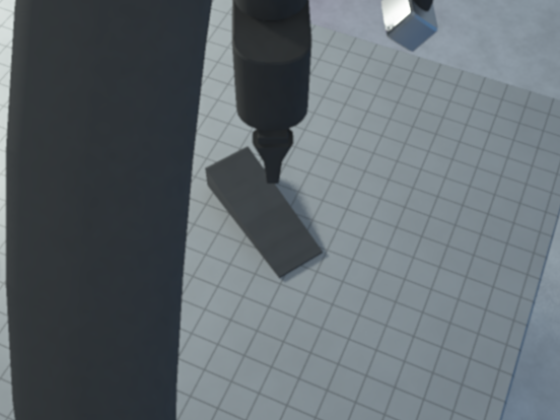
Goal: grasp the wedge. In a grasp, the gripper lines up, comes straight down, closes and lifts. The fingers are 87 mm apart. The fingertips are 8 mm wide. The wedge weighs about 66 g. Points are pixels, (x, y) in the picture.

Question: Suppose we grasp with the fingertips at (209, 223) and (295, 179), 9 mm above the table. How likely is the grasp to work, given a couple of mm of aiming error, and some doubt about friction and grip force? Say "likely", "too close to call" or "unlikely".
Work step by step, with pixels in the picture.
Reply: Way in: clear.
The fingers overlap it by 9 mm from their tips.
Width at the pads: 43 mm
Once gripped, the pads press on it head-on.
Weight: about 66 g
Center of mass: (253, 200), 1 mm horizontally from the middle of where it's gripped
The pads can hold that.
Answer: likely
